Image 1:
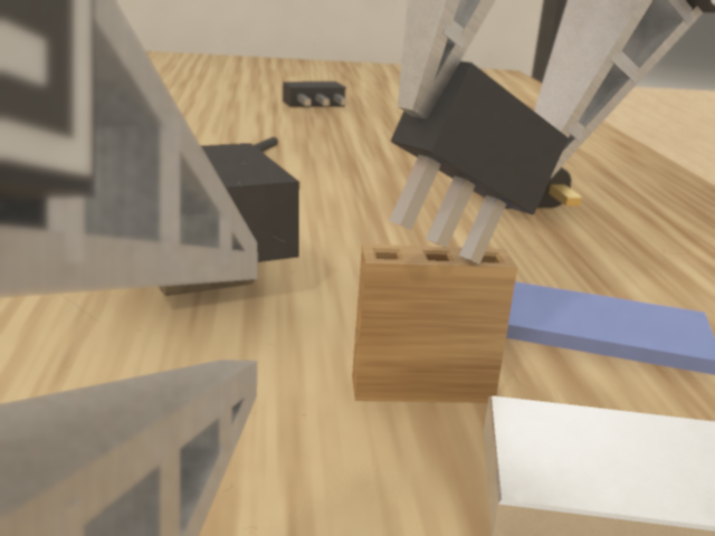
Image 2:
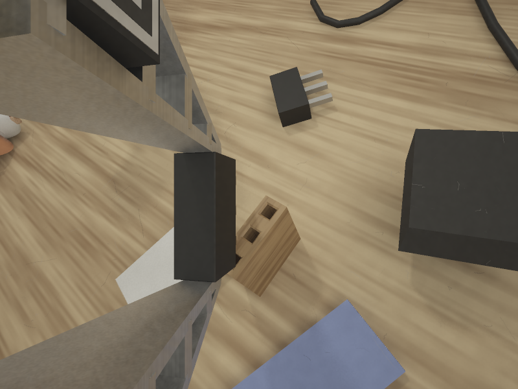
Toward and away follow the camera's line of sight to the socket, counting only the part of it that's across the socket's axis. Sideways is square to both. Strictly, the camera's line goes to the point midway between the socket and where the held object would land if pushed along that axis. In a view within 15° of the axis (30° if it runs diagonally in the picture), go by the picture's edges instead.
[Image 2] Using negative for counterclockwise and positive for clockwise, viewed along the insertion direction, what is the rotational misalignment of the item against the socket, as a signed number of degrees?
-31°

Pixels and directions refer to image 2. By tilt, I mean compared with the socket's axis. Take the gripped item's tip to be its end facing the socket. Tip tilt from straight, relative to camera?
25° away from the camera.

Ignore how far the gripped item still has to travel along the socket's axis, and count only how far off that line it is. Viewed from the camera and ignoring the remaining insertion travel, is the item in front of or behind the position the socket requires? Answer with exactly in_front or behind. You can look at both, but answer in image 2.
behind

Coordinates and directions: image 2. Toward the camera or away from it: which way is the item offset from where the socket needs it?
Away
